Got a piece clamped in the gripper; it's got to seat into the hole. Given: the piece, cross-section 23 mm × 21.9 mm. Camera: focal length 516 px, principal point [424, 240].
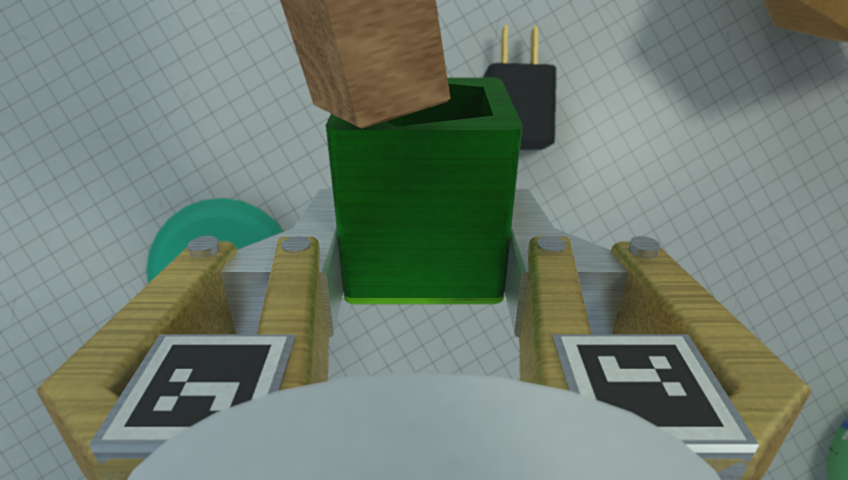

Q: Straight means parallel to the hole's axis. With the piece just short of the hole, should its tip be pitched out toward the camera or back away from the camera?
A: Out toward the camera

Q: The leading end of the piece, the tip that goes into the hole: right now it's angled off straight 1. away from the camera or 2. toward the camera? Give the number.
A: 1

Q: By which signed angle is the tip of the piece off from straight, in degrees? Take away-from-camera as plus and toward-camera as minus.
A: +5°

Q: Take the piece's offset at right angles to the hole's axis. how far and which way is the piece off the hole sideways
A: 6.2 mm left

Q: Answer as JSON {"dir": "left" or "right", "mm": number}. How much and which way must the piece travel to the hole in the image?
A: {"dir": "right", "mm": 6.2}

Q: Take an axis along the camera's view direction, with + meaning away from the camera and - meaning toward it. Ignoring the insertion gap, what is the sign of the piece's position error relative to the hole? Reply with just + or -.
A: -

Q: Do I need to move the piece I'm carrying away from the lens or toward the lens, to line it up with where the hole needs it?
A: I need to move it away from the lens.

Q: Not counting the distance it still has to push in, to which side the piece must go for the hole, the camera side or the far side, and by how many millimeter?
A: To the far side, 8.5 mm.

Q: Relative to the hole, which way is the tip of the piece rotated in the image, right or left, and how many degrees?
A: Right, 10 degrees

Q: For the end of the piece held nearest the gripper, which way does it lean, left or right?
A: left

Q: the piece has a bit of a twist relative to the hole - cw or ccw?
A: ccw
